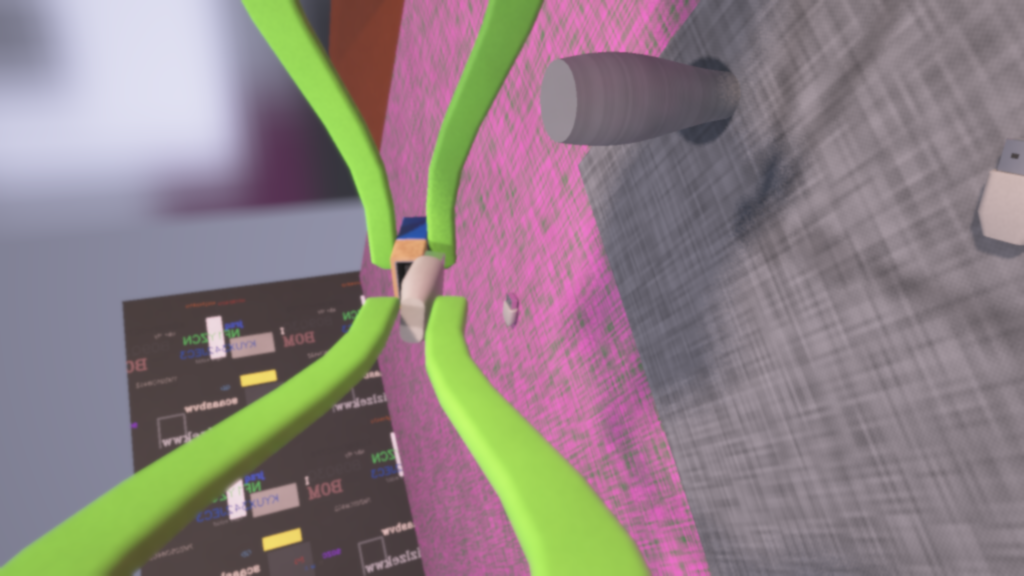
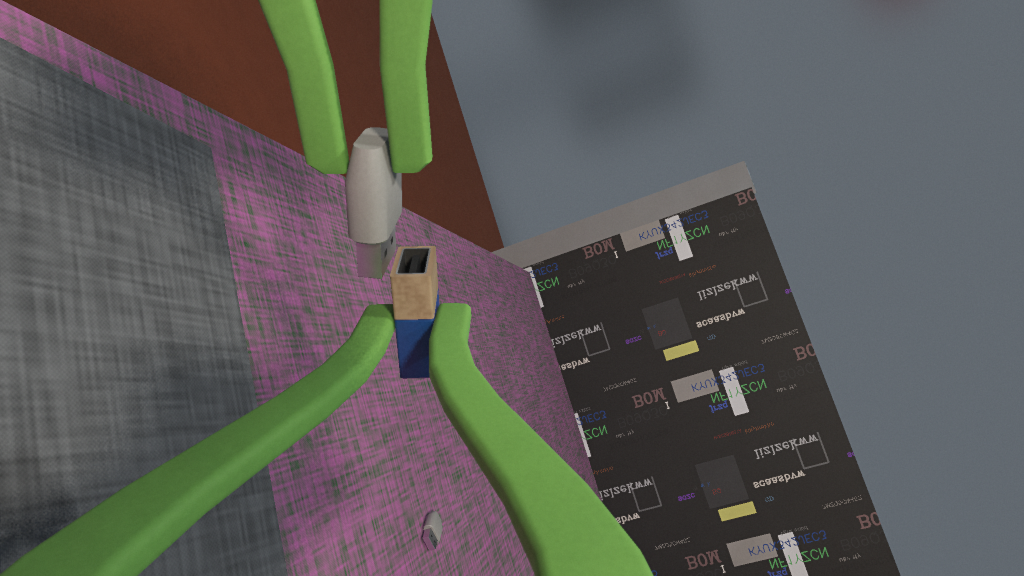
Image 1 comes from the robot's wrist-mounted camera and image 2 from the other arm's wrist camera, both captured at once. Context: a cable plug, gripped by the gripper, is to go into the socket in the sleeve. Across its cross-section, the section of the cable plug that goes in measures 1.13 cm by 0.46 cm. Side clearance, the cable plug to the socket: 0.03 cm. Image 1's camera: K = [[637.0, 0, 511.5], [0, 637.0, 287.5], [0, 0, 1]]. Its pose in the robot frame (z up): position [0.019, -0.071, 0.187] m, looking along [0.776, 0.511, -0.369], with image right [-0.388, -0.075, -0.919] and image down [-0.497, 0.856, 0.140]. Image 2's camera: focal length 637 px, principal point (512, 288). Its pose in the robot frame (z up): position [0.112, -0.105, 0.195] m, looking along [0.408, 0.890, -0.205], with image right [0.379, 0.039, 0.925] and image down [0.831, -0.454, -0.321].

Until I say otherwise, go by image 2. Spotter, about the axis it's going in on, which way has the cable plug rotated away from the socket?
Clockwise
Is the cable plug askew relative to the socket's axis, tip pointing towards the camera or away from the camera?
away
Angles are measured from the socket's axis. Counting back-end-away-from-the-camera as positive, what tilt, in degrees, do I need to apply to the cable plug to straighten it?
7 degrees
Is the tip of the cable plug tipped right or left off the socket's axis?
left
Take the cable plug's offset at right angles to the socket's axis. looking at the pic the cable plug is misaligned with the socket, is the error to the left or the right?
to the left
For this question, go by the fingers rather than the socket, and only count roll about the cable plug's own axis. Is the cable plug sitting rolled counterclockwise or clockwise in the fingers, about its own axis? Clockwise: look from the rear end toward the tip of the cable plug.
clockwise
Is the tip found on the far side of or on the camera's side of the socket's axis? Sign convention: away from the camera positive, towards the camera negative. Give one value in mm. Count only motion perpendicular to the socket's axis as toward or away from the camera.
-2.4
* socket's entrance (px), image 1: (408, 283)
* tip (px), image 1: (434, 272)
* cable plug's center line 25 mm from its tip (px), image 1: (412, 319)
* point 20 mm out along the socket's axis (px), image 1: (397, 329)
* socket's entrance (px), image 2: (413, 260)
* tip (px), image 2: (377, 263)
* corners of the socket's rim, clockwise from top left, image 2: (404, 249), (429, 248), (424, 273), (397, 273)
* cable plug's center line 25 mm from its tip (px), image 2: (373, 140)
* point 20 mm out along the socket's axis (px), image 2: (406, 163)
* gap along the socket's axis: 1.2 mm
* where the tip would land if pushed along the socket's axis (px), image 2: (378, 268)
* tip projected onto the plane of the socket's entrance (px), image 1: (434, 270)
